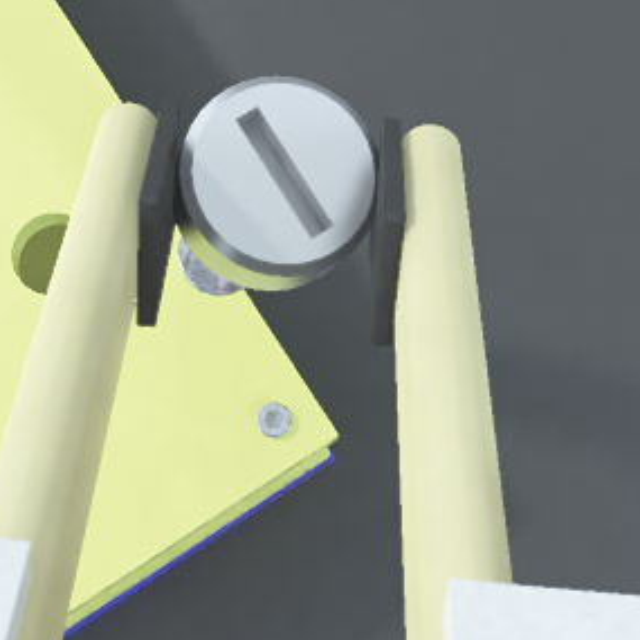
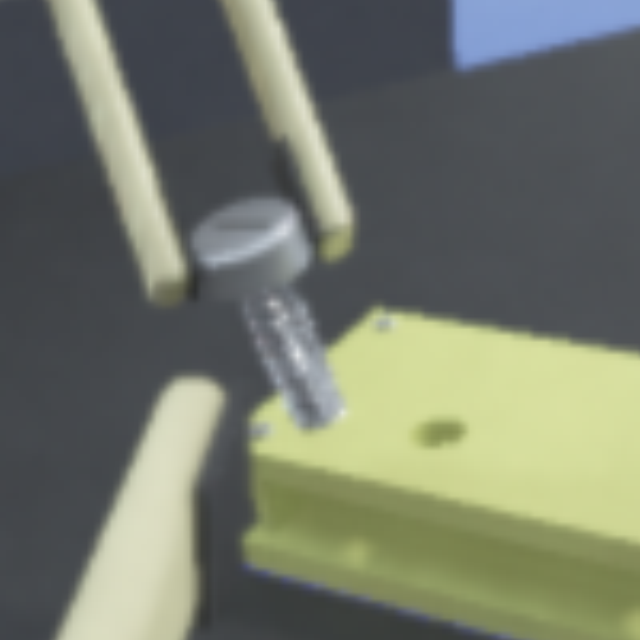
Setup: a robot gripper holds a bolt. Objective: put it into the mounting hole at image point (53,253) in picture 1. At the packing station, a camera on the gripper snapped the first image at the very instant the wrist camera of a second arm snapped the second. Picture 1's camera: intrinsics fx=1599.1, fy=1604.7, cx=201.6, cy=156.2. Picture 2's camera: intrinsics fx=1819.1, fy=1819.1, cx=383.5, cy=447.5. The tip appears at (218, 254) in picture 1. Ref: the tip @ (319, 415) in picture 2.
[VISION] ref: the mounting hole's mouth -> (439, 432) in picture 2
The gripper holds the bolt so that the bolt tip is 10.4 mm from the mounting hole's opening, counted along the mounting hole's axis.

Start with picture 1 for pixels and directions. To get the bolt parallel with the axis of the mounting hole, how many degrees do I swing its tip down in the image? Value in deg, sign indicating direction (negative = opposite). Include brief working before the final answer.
Tip at (218, 254)
30 mm back along its center line: (266, 194)
If it were straight, that would be at (211, 187)
The difference has a component of 6.8 px down in the image
At about 10.03 px/mm, that's 6.8 / 10.03 = 0.7 mm
Its tail end leans asin(0.7 / 30) = 1° that way, so its tip points up in the image
Answer: +1
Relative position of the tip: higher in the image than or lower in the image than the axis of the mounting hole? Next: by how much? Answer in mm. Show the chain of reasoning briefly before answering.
Tip at (218, 254), mounting hole at (53, 253)
Gap along the axis ≈ 10.4 mm
Pushed straight in, it lands at (220, 273)
Its miss has a component of 20.9 px down in the image
Scale that way ≈ 8.1 px/mm
Offset = 20.9 / 8.1 = 2.6 mm
Answer: 2.6 mm lower
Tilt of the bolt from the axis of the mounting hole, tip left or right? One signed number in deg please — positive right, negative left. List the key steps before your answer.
Tip at (218, 254)
30 mm back along its center line: (266, 194)
If it were straight, that would be at (211, 187)
The difference has a component of 54.9 px right
At about 10.34 px/mm, that's 54.9 / 10.34 = 5.3 mm
Its tail end leans asin(5.3 / 30) = 10° that way, so its tip points left
Answer: -10
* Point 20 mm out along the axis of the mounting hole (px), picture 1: (30, 214)
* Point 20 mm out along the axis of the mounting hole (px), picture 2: (423, 335)
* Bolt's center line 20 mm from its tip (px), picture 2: (280, 321)
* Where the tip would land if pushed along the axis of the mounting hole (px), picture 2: (329, 465)
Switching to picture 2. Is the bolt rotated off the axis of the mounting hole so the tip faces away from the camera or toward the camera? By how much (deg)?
2 deg away
